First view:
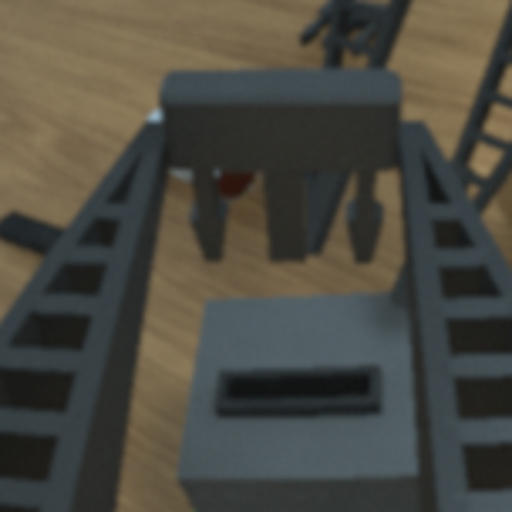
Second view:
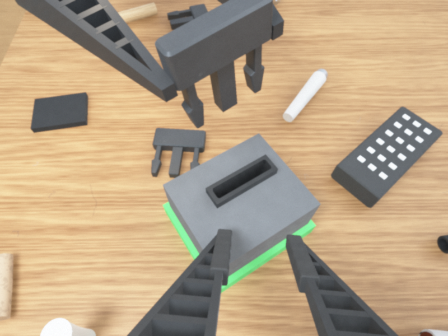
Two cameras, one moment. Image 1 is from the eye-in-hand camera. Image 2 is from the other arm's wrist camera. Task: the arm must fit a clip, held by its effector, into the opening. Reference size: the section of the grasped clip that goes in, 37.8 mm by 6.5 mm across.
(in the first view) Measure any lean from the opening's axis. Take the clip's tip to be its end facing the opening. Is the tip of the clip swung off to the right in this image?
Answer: No.

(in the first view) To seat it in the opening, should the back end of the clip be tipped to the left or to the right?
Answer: left

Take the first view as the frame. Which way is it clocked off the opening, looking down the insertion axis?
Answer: Counterclockwise

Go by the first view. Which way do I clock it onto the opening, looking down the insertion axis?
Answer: Clockwise

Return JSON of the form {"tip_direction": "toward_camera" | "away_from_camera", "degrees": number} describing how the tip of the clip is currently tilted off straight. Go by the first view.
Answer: {"tip_direction": "away_from_camera", "degrees": 2}

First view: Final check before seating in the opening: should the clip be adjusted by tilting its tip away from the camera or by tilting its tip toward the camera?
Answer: It should be adjusted by tilting its tip 2° toward the camera.

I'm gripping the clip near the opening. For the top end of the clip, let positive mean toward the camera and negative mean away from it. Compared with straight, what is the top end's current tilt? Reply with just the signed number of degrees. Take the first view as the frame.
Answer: 2

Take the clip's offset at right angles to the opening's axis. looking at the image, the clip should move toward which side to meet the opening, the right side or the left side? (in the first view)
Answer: the left side

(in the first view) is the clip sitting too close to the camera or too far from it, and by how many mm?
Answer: too close to the camera, 10 mm

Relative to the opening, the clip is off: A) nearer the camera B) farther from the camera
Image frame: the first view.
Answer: A
